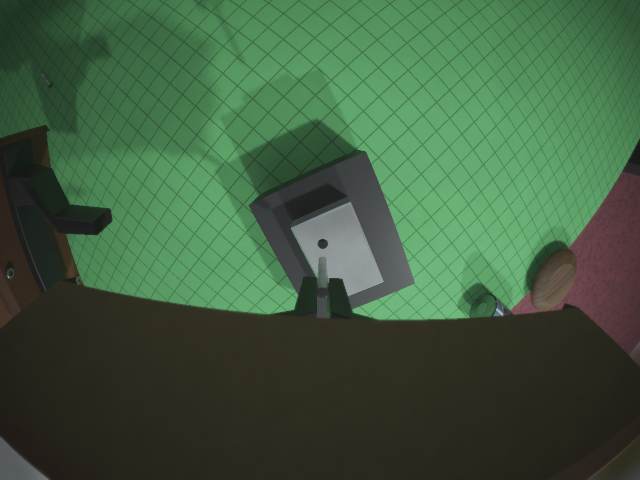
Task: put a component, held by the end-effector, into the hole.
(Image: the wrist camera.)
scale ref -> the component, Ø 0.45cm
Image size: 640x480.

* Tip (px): (322, 260)
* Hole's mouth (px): (322, 243)
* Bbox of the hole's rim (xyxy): [317, 238, 328, 248]
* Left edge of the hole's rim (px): (317, 244)
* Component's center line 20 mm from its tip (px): (322, 275)
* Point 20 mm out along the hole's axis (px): (323, 257)
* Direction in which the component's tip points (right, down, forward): [0.01, -0.26, 0.97]
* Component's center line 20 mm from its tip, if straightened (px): (323, 278)
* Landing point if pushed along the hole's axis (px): (322, 244)
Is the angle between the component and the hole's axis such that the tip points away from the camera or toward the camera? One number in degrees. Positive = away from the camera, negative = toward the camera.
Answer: 5.6
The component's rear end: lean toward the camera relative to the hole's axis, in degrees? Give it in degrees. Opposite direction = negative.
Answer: 5.6
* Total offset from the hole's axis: 0.7 mm
